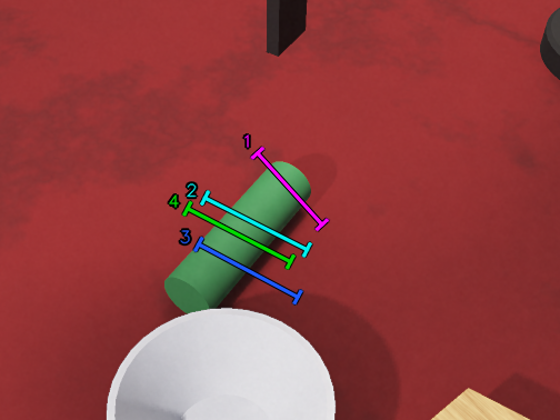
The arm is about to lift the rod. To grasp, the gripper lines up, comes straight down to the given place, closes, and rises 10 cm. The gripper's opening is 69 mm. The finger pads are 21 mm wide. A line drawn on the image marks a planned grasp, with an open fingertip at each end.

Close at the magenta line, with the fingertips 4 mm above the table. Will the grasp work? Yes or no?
No
